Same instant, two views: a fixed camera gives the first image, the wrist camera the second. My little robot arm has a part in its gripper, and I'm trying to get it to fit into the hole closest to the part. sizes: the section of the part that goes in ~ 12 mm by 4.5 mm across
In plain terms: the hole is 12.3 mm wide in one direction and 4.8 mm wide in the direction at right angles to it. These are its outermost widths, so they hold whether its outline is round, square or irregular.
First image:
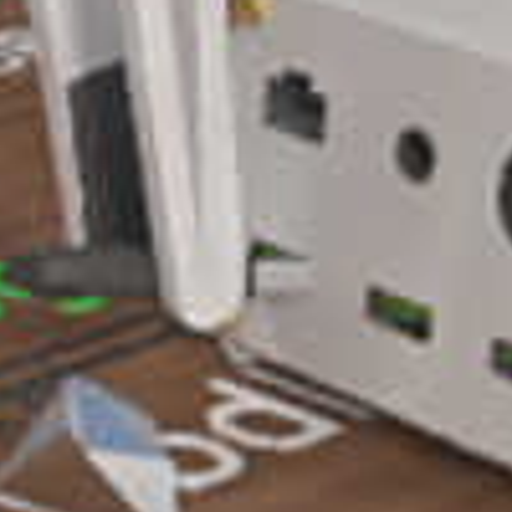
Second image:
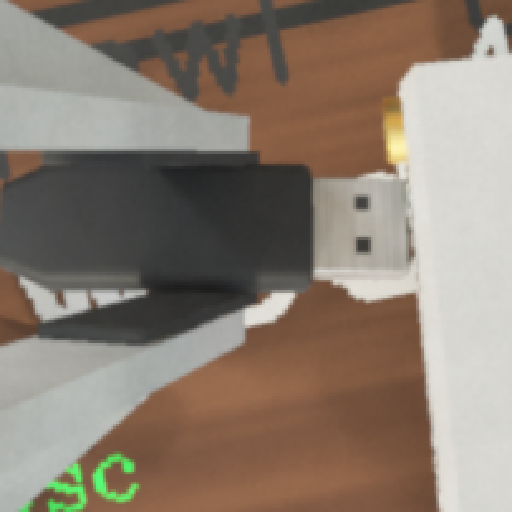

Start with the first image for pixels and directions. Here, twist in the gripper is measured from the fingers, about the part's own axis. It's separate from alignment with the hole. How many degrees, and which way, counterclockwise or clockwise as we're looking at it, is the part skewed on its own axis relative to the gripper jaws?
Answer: 18 degrees counterclockwise
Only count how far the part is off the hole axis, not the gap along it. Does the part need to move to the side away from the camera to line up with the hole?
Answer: Yes
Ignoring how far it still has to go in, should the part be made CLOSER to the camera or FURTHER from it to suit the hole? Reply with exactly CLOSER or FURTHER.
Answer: FURTHER
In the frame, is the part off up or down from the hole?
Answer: down
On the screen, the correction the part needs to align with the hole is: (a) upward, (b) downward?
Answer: (a) upward
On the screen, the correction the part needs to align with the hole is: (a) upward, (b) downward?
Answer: (a) upward
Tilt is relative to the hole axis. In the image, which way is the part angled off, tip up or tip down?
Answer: Tip down
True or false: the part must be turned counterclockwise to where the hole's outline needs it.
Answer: False
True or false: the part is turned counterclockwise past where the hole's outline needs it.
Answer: True
